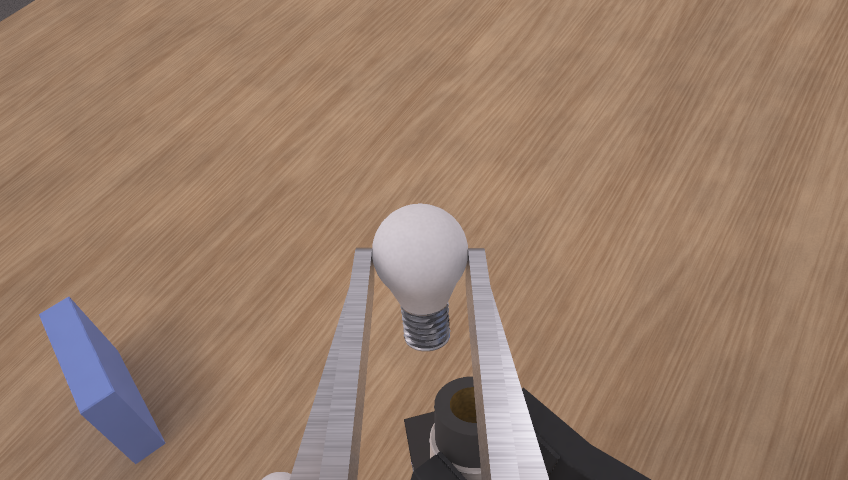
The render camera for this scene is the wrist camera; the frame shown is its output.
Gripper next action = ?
Tilt the grasped light bulb's tail end 3° right, pivoting on its leading end. Shift the grasped light bulb 12.0 mm right and 0.5 mm away from the camera. Then guide it straight in.
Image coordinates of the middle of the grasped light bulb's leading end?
(427, 337)
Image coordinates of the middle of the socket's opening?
(473, 404)
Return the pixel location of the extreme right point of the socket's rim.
(497, 404)
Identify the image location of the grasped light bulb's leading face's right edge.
(450, 336)
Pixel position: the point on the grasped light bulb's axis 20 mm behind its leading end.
(421, 272)
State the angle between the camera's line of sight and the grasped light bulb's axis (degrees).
50
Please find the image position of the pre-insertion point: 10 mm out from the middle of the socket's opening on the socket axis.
(474, 377)
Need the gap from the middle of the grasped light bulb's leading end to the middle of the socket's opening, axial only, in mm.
24.6
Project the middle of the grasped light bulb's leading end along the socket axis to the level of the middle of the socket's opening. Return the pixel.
(429, 405)
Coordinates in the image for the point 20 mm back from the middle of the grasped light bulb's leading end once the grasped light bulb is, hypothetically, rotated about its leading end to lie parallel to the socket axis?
(425, 273)
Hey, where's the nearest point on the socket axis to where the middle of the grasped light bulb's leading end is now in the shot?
(475, 335)
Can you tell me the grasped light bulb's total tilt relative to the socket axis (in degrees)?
3
